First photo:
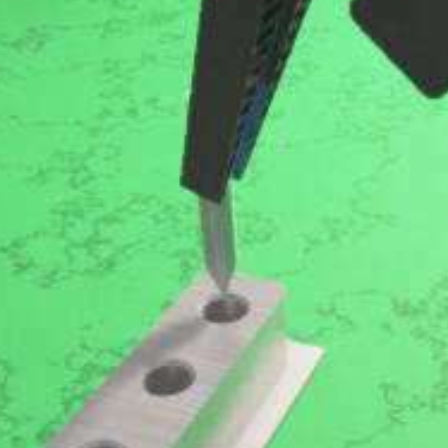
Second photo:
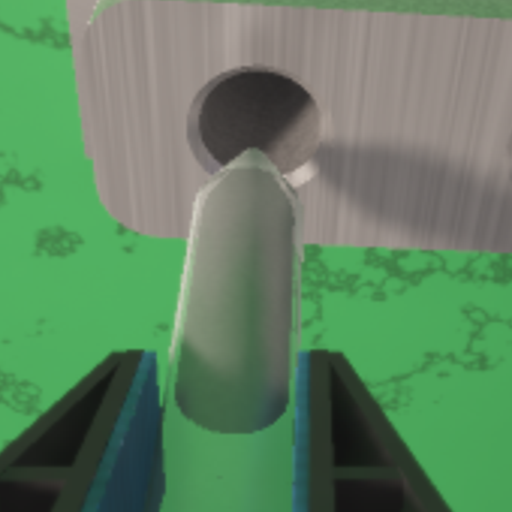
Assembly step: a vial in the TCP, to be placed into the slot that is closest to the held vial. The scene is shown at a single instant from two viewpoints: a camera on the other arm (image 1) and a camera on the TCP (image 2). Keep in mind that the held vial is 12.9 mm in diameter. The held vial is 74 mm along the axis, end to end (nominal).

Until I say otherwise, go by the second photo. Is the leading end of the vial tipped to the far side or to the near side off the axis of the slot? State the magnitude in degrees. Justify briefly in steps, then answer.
If it were straight, the vial would be seen about 33° from end-on
It's seen about 33° from end-on
Its back end leans 33 - 33 = 0°
Answer: 0 degrees
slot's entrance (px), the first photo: (223, 307)
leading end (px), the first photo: (223, 292)
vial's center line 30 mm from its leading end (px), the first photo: (216, 218)
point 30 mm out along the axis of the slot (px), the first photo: (217, 236)
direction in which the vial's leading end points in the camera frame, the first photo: [0.01, 0.78, 0.62]
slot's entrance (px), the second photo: (260, 132)
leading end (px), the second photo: (253, 159)
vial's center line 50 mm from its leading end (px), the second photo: (225, 467)
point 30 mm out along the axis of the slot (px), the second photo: (248, 276)
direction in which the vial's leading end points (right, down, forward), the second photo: [-0.01, -0.66, 0.75]
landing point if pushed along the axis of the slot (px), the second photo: (256, 132)
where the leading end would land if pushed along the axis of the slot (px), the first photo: (224, 306)
